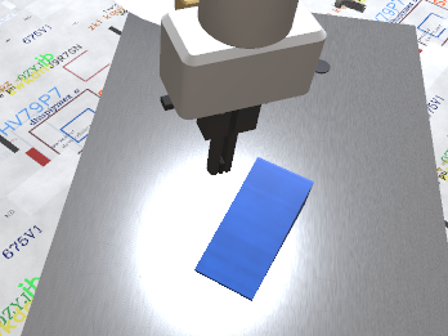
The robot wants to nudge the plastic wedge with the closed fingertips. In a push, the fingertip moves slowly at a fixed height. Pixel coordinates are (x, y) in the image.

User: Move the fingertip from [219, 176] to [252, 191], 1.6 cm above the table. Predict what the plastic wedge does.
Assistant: It slides, and turns clockwise by about 15° (seen from above).
